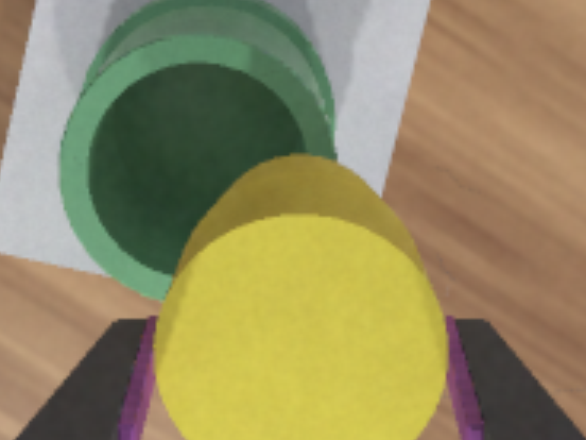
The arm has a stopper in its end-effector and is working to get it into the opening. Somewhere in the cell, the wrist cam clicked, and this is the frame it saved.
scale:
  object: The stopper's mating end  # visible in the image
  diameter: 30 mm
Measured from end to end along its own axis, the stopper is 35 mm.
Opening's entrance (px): [198, 171]
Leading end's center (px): [300, 240]
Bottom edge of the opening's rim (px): [199, 279]
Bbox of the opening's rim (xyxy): [87, 63, 308, 278]
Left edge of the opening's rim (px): [87, 172]
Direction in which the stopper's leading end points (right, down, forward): [0.00, -0.19, 0.98]
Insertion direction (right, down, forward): [-0.04, -0.12, 0.99]
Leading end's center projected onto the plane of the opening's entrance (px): [298, 224]
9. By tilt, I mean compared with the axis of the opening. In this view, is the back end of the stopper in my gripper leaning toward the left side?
Yes
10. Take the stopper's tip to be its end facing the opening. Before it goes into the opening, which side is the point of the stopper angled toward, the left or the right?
It's angled toward the right.
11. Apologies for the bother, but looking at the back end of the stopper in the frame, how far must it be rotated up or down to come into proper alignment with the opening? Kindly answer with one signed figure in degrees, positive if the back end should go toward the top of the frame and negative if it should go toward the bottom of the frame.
+4°
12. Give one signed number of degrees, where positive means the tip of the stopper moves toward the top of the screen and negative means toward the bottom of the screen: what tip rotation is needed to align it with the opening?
-4
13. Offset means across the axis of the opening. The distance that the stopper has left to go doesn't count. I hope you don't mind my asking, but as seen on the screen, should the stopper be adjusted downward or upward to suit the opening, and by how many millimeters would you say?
Upward, 8 mm
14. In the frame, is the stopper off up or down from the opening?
down
